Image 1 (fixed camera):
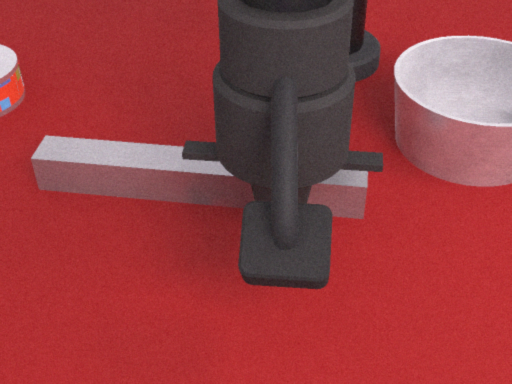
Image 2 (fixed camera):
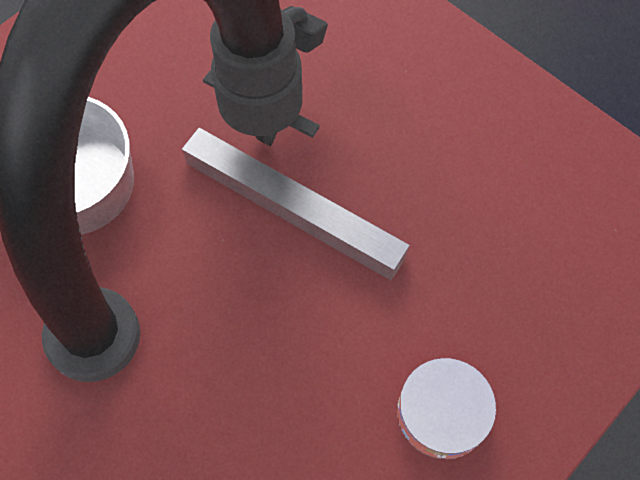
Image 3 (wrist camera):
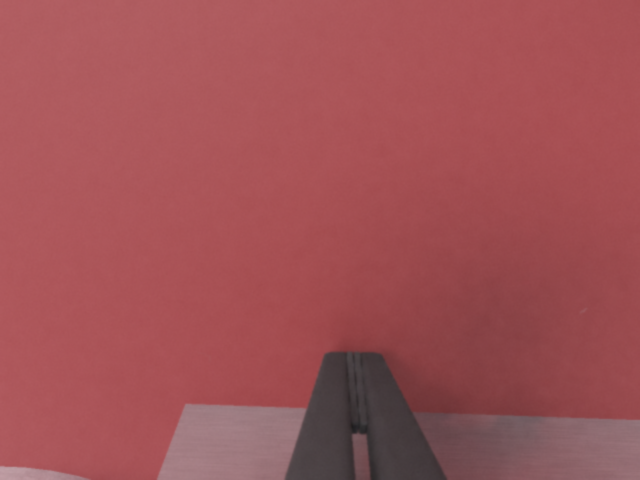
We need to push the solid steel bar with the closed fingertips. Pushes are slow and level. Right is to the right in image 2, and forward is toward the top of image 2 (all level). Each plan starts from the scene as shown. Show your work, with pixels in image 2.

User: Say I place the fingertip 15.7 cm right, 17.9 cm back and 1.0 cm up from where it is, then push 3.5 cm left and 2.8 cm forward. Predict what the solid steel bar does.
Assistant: Center of mass: (293, 202)
Path: (420, 295) to (382, 268)
Looking along the push, its line passes 0.1 cm left of the center of mass.
That leaves almost no lever to turn it.
Answer: It slides along with almost no turn.

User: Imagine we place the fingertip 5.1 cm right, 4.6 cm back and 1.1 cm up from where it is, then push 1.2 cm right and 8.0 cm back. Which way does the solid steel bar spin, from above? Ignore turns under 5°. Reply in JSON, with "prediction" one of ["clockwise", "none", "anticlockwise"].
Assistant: Center of mass: (293, 202)
Path: (311, 174) to (323, 244)
Looking along the push, its line passes 2.4 cm left of the center of mass.
Pushing on the left turns it clockwise.
Answer: {"prediction": "clockwise"}

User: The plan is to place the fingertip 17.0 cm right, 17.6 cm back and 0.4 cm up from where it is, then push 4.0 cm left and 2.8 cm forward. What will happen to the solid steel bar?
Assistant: Center of mass: (293, 202)
Path: (432, 295) to (390, 268)
The line of the push goes through the center of mass.
That leaves almost no lever to turn it.
Answer: It slides along with almost no turn.
